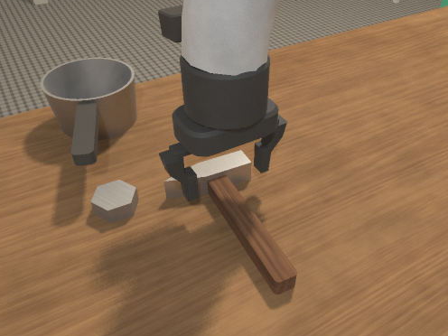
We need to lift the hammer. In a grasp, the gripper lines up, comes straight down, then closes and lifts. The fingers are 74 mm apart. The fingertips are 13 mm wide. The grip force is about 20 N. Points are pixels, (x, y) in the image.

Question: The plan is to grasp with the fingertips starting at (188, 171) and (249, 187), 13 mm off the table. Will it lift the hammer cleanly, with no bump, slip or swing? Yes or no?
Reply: Yes
